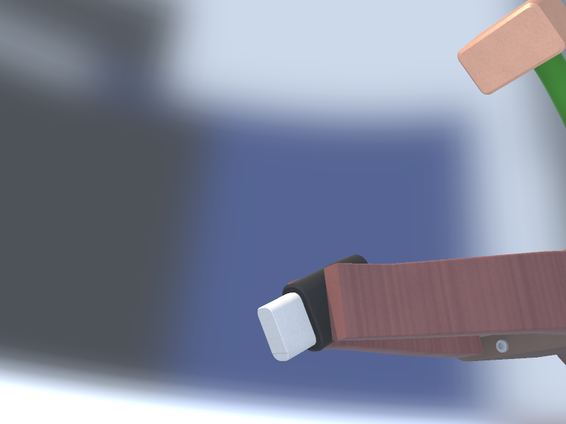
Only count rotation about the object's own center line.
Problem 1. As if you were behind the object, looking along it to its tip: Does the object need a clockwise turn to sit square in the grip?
yes
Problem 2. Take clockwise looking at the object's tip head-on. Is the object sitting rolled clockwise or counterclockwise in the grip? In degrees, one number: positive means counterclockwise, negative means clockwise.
-7.1
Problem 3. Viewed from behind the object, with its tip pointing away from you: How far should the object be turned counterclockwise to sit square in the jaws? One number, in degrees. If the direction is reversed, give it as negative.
-7.1
